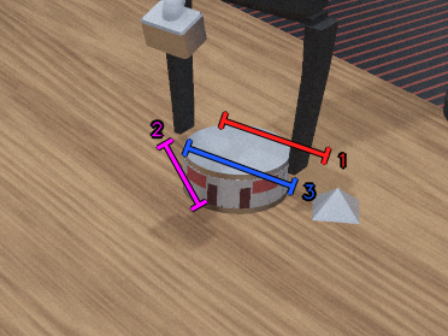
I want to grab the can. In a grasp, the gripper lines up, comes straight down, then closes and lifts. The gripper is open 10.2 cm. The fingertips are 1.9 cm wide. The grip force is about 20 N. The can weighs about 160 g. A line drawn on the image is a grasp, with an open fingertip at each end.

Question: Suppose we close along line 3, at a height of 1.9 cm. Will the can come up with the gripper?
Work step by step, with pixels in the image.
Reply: Open fingertips: [187, 147] and [292, 186]
Way in: clear.
The fingers overlap it by 1.6 cm from their tips.
Width at the pads: 8.4 cm
Once gripped, the pads press on it head-on.
Weight: about 160 g
Center of mass: [236, 167], 0.1 cm horizontally from the middle of where it's gripped
The pads can hold that.
Answer: Yes
